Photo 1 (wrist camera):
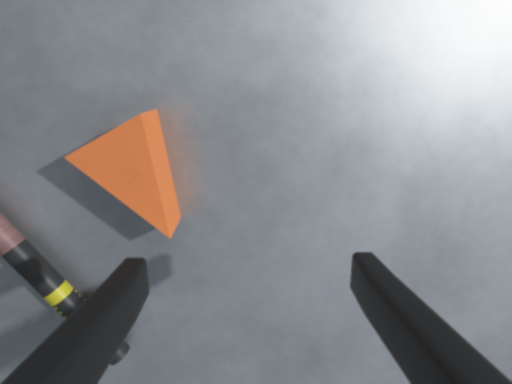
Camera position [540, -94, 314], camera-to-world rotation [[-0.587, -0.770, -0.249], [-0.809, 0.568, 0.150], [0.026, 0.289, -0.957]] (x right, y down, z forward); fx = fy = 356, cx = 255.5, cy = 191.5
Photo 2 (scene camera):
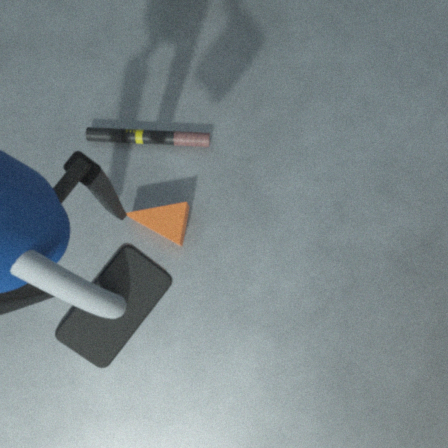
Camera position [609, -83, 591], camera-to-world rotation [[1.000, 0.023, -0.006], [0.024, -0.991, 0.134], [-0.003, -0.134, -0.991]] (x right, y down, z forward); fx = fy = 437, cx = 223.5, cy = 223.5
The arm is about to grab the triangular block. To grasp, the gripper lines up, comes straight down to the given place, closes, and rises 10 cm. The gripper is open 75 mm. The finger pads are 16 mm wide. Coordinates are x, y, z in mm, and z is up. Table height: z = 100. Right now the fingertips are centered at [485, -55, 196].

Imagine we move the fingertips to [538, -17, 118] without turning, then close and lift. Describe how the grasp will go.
It's held firmly, and lifts cleanly.

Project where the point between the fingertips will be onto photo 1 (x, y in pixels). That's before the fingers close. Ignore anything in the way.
[137, 172]

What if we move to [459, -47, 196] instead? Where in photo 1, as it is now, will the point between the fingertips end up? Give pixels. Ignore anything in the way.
[271, 332]

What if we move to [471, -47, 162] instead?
[252, 267]
